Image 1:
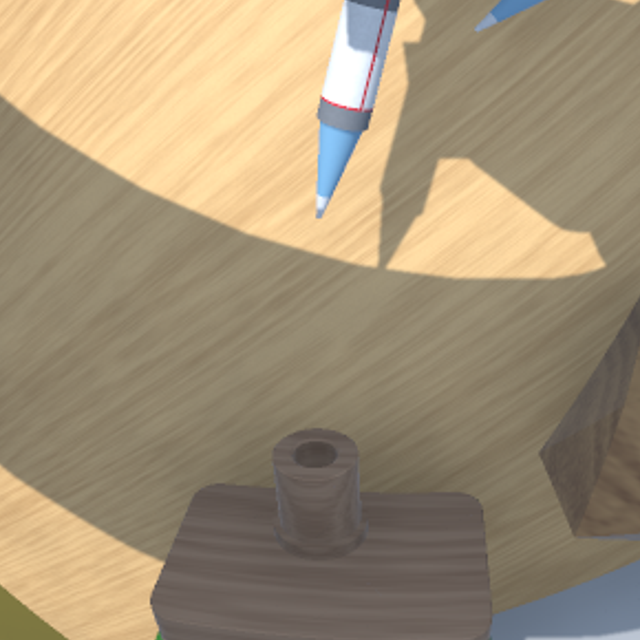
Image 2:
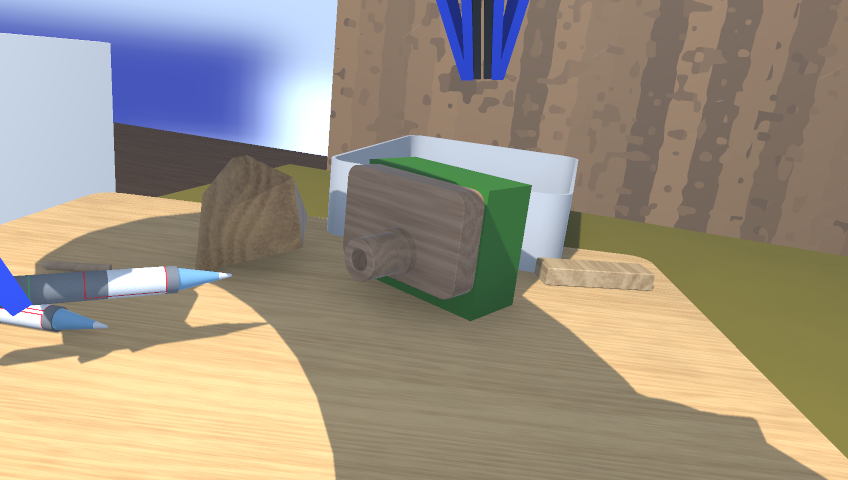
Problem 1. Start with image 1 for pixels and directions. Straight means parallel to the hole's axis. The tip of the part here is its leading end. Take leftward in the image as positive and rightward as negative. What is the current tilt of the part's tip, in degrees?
16°
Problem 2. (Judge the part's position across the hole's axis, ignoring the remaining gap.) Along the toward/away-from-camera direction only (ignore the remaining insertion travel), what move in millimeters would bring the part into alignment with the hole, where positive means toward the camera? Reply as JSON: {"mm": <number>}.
{"mm": -4.4}
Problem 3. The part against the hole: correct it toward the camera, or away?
away
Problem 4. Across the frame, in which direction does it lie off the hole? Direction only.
right
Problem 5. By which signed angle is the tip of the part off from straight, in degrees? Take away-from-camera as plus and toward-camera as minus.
+4°
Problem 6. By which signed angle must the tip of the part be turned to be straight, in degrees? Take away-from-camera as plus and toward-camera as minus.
-4°
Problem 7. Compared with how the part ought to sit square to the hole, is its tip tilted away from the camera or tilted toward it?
Away from the camera
